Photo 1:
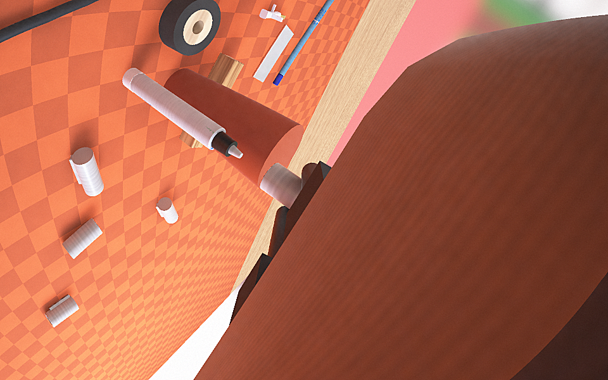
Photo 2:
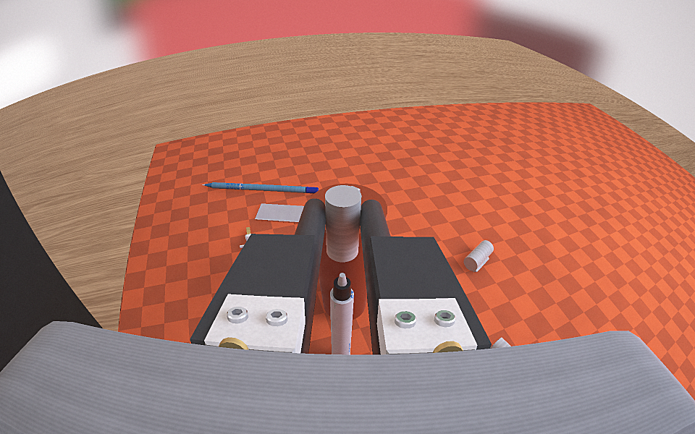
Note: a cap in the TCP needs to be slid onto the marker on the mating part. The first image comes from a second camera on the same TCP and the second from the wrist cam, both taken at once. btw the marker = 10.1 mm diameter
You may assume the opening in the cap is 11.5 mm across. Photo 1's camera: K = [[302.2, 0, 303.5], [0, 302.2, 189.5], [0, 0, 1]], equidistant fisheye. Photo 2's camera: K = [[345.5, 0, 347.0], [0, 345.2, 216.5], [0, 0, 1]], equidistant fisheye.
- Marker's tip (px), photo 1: (240, 155)
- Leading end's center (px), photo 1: (269, 175)
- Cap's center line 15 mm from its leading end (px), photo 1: (294, 193)
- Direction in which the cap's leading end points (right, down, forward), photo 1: [-0.81, -0.56, 0.15]
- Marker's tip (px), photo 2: (342, 275)
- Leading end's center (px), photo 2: (342, 250)
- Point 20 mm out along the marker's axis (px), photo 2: (342, 247)
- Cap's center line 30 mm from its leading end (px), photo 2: (343, 200)
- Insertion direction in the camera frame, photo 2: [-0.02, 0.76, 0.65]
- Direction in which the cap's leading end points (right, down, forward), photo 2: [-0.02, 0.76, 0.65]
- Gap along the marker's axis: 17.8 mm
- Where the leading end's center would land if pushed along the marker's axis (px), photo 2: (341, 275)
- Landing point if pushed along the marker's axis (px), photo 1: (241, 155)
